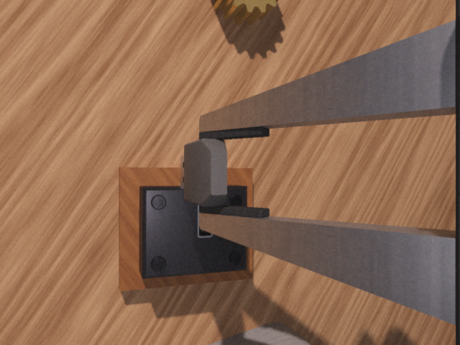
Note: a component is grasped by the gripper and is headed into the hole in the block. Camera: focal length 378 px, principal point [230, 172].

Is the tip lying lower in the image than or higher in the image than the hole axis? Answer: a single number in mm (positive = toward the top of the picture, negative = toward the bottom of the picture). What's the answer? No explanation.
18

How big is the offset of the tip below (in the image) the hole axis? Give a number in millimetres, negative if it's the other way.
-18

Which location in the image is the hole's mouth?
[205, 219]

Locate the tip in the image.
[186, 172]

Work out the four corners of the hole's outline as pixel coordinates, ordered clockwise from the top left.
[199, 204], [211, 203], [211, 235], [199, 236]

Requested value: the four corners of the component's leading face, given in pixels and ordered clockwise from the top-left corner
[180, 155], [192, 156], [192, 188], [180, 189]

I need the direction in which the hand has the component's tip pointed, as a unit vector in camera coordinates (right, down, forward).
[-0.33, 0.00, 0.95]

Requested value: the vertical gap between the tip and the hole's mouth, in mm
3

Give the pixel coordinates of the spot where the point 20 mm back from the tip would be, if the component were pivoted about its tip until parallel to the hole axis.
[199, 172]

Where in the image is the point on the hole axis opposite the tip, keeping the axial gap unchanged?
[207, 220]
